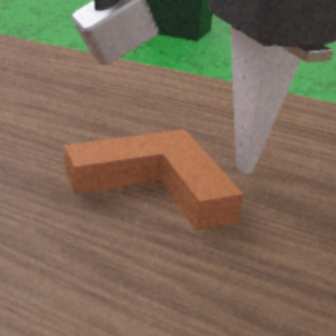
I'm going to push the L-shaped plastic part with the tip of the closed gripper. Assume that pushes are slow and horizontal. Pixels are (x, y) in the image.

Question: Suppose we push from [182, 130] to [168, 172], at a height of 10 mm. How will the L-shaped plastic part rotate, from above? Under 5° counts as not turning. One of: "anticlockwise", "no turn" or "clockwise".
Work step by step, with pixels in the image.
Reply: In the image, it goes mostly down.
The center of mass is at [156, 169].
The push's line passes right of the center of mass.
Pushing down, right of the center of mass, turns it clockwise.
Answer: clockwise
